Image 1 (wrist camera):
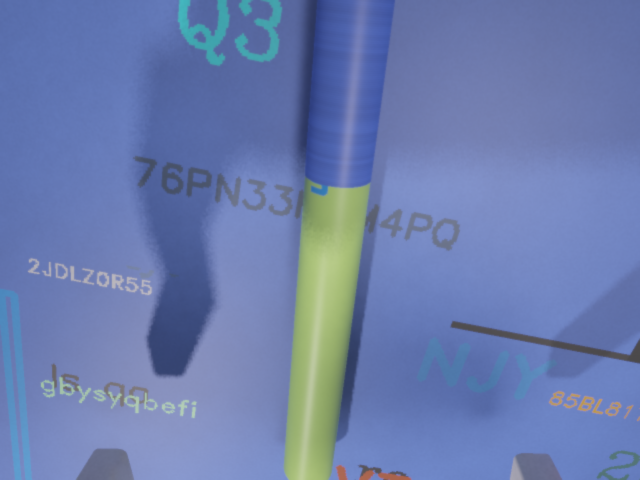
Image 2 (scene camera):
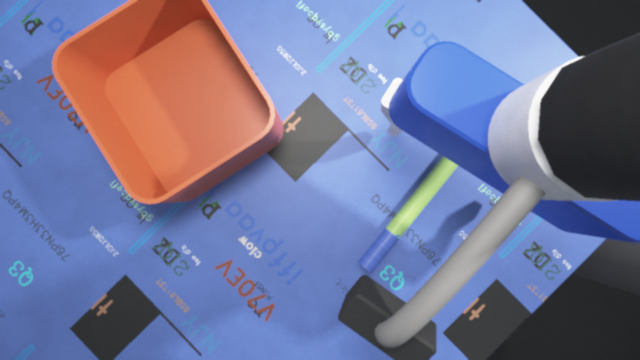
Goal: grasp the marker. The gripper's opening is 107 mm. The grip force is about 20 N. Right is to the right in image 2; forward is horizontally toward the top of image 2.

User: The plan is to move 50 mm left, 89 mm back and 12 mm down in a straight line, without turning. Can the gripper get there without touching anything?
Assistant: Yes.
